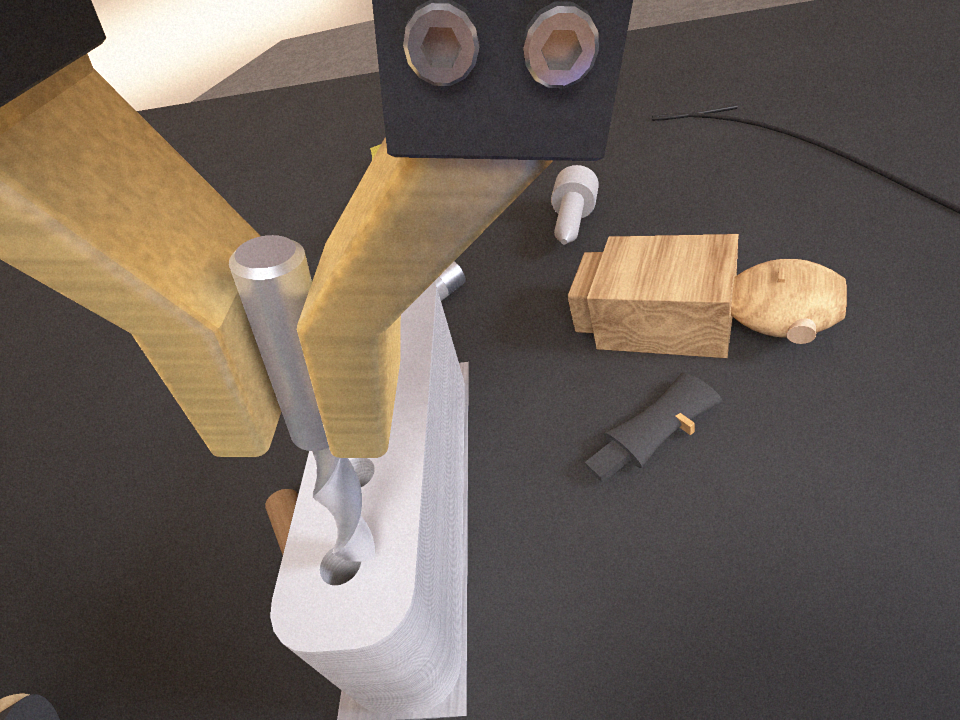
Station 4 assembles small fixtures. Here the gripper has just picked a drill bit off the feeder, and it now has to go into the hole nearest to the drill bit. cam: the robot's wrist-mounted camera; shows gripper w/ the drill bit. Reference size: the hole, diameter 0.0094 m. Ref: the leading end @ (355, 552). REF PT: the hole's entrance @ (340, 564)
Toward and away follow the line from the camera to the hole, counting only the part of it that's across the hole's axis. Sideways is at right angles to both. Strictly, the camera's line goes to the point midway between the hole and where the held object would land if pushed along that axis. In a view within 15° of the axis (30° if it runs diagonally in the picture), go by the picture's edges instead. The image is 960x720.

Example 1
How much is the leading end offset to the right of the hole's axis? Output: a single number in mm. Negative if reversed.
3.7
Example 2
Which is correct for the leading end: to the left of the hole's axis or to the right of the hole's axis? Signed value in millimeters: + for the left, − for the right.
-3.7
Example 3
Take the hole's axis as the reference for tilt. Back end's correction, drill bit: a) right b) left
b
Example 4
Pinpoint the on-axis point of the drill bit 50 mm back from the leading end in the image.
(309, 399)
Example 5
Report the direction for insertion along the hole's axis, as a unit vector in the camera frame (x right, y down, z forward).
[0.17, 0.69, 0.70]
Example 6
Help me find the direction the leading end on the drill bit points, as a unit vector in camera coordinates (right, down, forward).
[-0.02, 0.71, 0.71]
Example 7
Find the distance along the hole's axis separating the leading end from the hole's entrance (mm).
2.6 mm
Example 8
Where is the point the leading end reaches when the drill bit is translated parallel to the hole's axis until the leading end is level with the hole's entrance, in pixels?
(359, 558)
